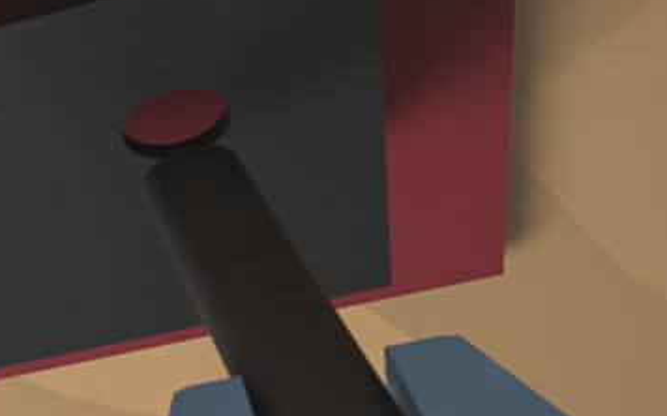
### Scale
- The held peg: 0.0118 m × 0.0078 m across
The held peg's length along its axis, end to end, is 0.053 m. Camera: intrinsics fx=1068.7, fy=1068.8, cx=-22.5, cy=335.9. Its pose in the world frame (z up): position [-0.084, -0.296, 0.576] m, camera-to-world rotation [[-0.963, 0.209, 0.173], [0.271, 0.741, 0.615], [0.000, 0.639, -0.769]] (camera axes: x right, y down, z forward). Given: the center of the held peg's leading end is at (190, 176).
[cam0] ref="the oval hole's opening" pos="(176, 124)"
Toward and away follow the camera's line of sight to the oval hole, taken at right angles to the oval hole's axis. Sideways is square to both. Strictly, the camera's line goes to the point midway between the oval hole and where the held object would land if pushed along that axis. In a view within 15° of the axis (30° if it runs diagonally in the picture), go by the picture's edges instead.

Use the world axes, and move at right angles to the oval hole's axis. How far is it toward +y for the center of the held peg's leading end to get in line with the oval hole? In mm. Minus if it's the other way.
-2.7
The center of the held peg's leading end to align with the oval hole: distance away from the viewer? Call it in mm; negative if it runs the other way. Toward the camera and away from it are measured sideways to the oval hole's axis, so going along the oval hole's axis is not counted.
-2.7
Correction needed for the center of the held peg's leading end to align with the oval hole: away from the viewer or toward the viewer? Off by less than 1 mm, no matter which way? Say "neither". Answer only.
toward
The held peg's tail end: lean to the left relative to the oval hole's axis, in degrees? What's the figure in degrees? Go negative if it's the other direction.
-7
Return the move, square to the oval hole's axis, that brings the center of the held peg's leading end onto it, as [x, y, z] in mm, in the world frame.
[0.0, -2.7, 0.0]
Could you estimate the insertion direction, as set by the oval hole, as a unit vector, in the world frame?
[0.00, 0.00, -1.00]
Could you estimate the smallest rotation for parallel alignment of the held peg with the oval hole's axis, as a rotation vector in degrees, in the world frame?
[0, 7, 0]
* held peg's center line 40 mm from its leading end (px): (311, 394)
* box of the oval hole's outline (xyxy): [122, 87, 231, 159]
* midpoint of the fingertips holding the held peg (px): (313, 379)
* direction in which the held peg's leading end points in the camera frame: [-0.12, -0.61, 0.79]
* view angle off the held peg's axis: 34°
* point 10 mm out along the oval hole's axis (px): (188, 166)
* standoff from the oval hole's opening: 8.0 mm
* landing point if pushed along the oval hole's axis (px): (180, 142)
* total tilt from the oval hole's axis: 7°
